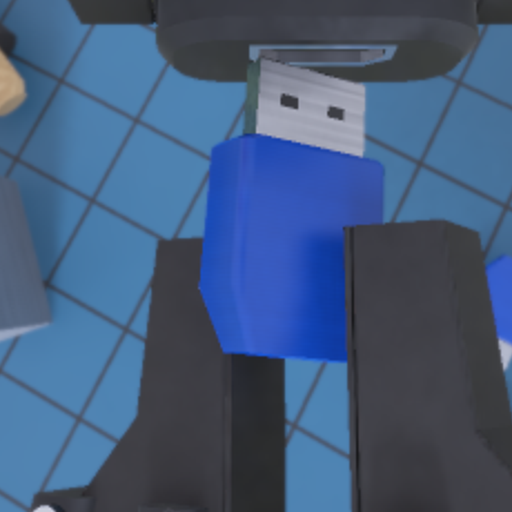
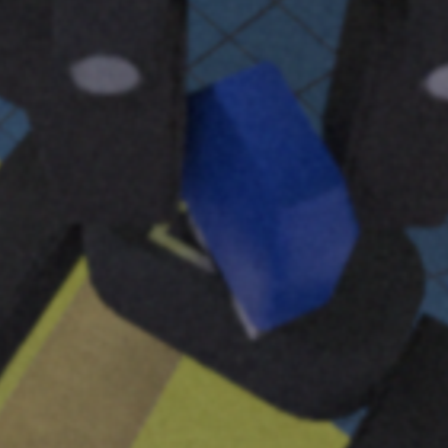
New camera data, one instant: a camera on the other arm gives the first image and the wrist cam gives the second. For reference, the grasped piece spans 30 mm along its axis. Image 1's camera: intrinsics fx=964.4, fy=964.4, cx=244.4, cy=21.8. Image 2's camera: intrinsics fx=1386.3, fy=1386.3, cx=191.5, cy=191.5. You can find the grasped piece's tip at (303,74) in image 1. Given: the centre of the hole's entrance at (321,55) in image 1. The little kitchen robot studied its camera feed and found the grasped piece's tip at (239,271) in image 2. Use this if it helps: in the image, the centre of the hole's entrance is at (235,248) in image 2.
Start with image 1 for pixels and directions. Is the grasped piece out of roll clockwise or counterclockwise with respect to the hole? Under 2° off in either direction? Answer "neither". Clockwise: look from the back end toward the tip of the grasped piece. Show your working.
Across its tip, its midline runs from (250,60) to (353,88)
Matched to the hole, that would run from (241,70) to (365,79)
So it's rolled about 31° clockwise
So: Clockwise

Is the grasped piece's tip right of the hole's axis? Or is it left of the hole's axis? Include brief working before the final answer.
Tip at (303,74), hole at (321,55)
Gap along the axis ≈ 3.4 mm
Pushed straight in, it lands at (302,45)
Its miss has a component of 18.1 px left
Scale that way ≈ 8.71 px/mm
Offset = 18.1 / 8.71 = 2.1 mm
So: Left

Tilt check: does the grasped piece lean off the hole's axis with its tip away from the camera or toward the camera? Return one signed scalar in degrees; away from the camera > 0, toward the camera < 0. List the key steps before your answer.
If it were straight, the grasped piece would be seen about 73° from end-on
It's seen about 72° from end-on
Its back end leans 73 - 72 = 1° toward the camera, so its tip points away from the camera
So: 1

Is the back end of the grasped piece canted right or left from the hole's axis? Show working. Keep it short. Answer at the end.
Tip at (303,74)
30 mm back along its center line: (288,356)
If it were straight, that would be at (309,357)
The difference has a component of 20.9 px left
At about 9.9 px/mm, that's 20.9 / 9.9 = 2.1 mm
Its back end leans asin(2.1 / 30) = 4° that way, so its tip points right
So: Left

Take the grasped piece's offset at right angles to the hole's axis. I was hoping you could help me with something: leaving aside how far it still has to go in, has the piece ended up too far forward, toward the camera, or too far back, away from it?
forward

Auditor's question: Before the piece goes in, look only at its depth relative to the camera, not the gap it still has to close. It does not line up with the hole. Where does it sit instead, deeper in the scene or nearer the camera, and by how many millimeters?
Nearer the camera, 3.6 mm

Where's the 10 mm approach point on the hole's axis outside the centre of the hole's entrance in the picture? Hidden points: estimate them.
(323,139)

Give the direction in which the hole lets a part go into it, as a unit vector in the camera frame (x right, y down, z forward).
[0.00, -0.94, 0.35]

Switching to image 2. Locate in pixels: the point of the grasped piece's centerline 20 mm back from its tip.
(263,186)

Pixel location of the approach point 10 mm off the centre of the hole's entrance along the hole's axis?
(240,204)

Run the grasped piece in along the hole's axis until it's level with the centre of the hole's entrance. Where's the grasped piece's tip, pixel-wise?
(238,285)
